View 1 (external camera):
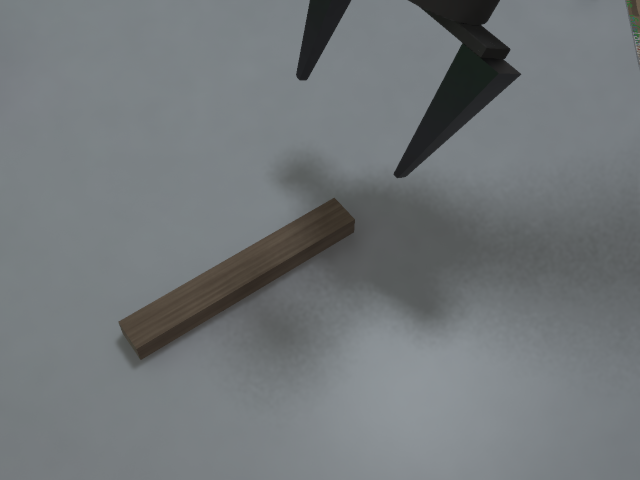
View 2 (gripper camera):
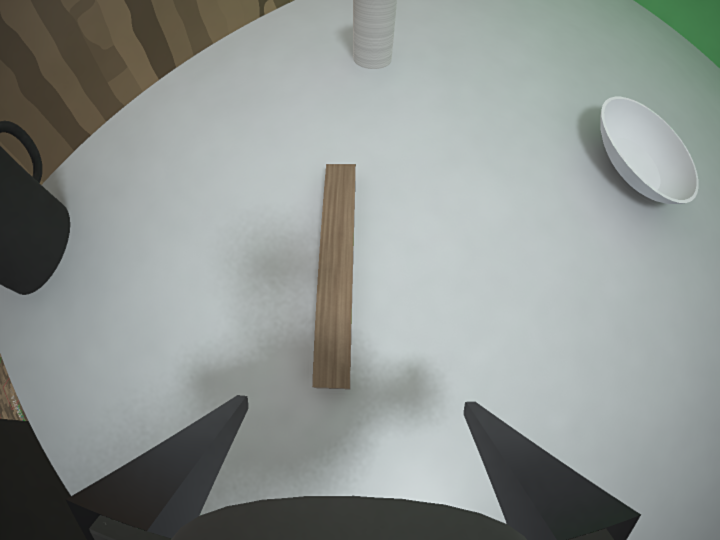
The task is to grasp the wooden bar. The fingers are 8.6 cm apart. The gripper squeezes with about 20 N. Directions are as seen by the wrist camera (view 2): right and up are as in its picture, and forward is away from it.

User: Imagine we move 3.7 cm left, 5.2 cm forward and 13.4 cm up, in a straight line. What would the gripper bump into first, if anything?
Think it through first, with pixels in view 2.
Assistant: Path of the gripper's tip: [356, 408] to [289, 122]
Height above the table: 6.6 cm to 6.6 cm
Nothing is in the way.
Answer: Nothing

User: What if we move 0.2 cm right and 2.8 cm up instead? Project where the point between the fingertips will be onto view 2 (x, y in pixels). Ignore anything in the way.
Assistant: [361, 338]

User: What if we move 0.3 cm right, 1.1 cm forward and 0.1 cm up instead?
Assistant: [363, 396]
